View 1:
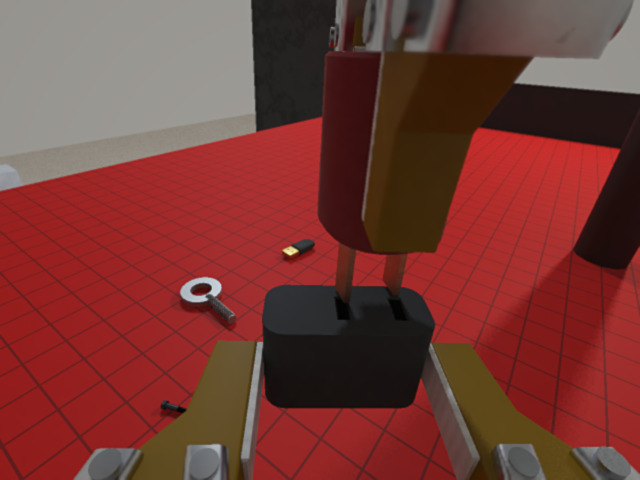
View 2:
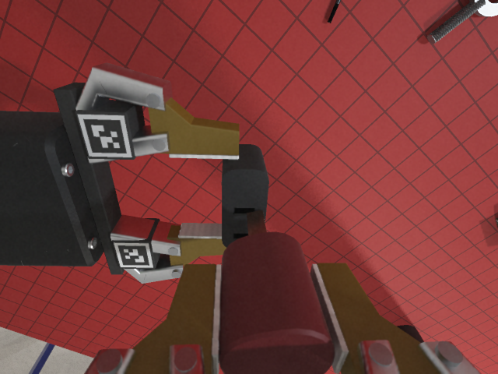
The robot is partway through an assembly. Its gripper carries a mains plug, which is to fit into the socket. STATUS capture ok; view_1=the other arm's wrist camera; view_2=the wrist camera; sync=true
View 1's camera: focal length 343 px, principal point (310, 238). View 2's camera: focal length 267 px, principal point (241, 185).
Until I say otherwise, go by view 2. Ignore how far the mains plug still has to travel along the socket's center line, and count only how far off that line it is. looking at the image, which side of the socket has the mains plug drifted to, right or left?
right

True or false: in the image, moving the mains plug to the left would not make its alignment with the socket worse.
True

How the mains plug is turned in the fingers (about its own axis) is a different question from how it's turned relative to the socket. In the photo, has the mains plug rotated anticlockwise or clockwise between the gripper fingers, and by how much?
It has rotated 14° anticlockwise between the fingers.

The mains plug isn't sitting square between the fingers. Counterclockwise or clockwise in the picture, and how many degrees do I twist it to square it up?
Clockwise, 14°

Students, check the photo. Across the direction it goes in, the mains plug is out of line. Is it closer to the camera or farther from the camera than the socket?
Farther

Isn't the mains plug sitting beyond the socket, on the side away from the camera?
Yes

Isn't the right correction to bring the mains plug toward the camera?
Yes

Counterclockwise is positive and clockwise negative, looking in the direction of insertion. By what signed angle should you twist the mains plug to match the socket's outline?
-14°

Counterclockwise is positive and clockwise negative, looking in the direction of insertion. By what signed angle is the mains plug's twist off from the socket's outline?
+14°

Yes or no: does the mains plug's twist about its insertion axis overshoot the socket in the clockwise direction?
No
